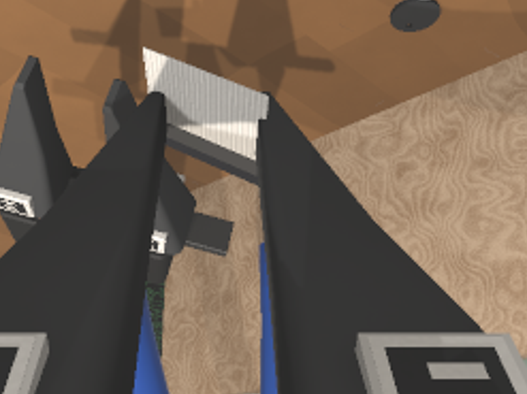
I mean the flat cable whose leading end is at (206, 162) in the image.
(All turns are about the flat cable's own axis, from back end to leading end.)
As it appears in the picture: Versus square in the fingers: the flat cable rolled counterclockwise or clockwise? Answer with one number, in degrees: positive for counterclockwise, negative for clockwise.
-28
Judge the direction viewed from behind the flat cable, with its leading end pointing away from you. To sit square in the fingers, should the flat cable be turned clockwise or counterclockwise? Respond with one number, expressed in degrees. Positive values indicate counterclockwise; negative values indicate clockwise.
28
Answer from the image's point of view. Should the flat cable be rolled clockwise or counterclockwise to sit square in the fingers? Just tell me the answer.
Counterclockwise
